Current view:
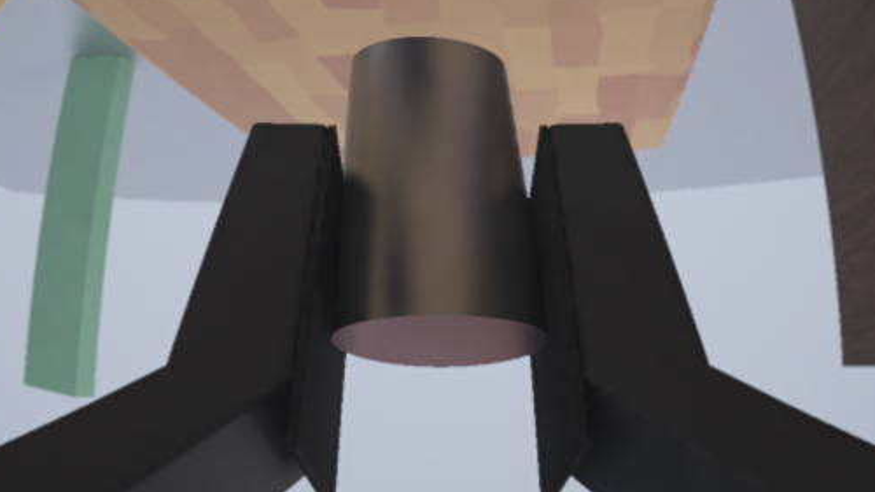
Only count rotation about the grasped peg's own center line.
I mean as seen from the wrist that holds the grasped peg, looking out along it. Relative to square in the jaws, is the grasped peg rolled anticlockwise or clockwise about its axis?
clockwise
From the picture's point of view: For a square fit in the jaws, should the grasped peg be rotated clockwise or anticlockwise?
anticlockwise
